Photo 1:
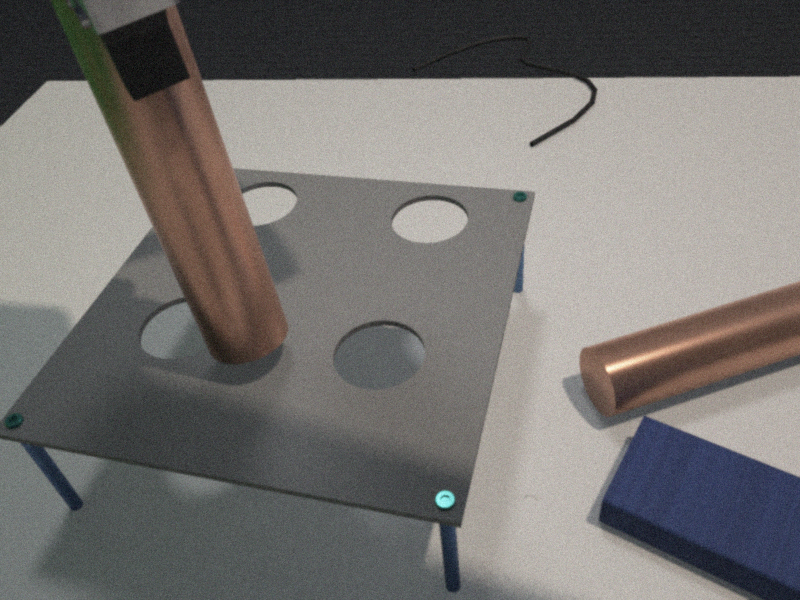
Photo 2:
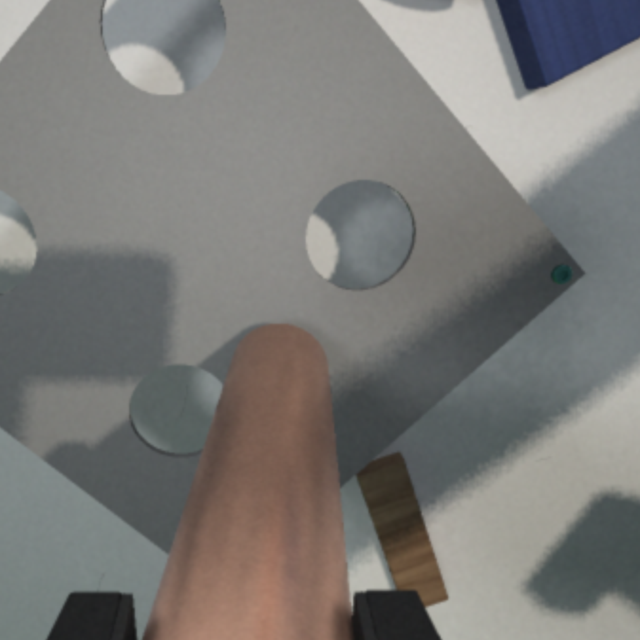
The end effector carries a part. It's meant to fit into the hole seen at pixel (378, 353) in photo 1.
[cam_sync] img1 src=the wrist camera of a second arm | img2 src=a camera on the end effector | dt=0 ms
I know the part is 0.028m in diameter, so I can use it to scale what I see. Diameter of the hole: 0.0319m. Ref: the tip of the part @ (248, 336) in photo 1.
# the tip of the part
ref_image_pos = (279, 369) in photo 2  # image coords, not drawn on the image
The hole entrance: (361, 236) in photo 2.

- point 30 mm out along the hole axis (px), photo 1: (368, 290)
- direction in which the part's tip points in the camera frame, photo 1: [0.18, 0.78, 0.60]
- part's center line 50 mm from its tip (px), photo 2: (269, 459)
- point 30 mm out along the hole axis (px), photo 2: (389, 255)
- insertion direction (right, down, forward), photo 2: [-0.05, -0.31, 0.95]
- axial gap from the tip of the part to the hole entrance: 0.010 m
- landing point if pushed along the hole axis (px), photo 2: (276, 357)
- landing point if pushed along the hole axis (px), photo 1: (255, 355)

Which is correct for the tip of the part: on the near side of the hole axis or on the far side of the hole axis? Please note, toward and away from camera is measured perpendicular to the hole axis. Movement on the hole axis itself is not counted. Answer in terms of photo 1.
far side

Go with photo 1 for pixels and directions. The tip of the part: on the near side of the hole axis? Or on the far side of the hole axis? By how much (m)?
far side, 0.014 m

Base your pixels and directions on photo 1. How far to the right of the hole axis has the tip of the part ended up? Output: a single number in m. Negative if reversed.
-0.041

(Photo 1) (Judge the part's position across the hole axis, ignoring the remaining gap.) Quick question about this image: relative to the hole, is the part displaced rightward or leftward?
It's displaced leftward.

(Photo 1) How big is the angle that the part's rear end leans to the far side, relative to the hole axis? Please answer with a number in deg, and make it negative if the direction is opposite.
8

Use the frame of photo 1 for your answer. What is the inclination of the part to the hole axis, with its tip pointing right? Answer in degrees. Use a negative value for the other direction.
3

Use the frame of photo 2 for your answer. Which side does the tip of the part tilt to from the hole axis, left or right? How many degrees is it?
right, 8°

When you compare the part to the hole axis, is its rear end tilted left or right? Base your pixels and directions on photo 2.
left
